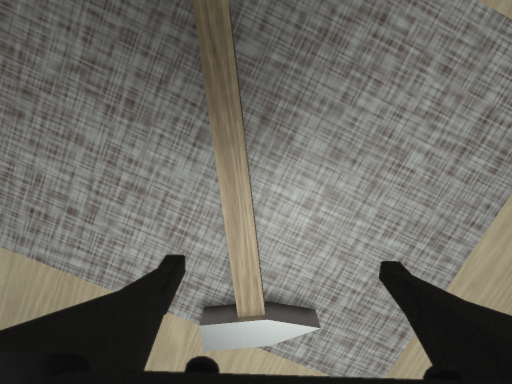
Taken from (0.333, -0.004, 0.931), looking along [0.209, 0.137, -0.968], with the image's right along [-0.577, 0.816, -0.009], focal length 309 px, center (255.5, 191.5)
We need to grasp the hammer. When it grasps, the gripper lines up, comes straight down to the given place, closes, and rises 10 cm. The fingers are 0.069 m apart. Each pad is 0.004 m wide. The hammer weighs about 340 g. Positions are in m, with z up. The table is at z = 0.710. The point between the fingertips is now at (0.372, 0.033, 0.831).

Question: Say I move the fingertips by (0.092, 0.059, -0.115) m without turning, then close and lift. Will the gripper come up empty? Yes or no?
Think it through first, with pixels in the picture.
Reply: Open fingertips: (220, 319) and (305, 322)
Their height above the table: 0.006 m
Way in: a finger hits the hammer at (208, 336).
Answer: Yes
